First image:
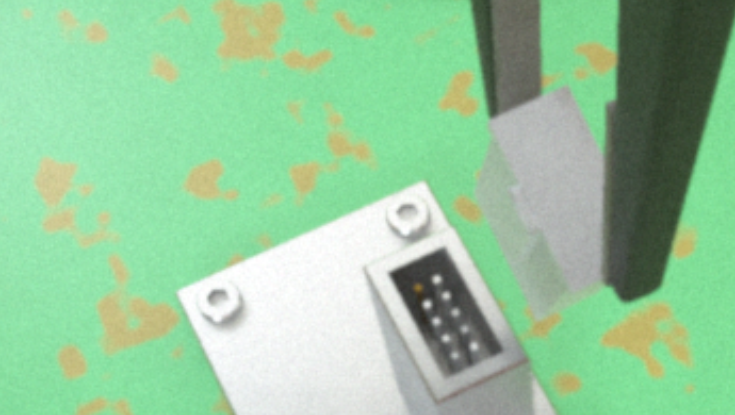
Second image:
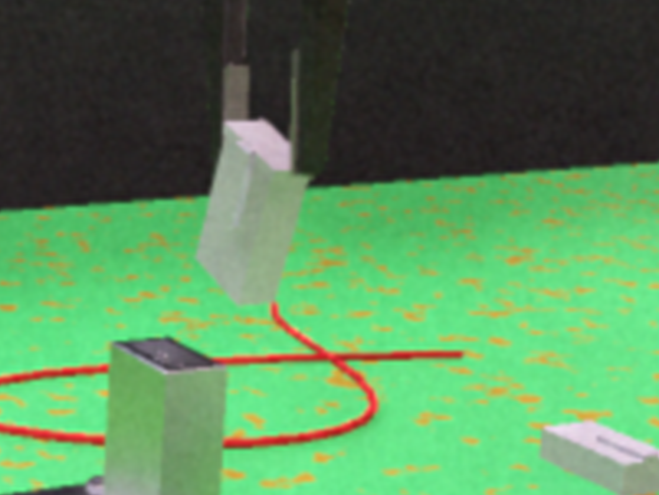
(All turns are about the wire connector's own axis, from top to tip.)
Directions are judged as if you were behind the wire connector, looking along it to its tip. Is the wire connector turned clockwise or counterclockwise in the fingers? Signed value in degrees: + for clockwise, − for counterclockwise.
+2
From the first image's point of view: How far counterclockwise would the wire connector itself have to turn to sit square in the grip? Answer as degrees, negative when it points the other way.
+2
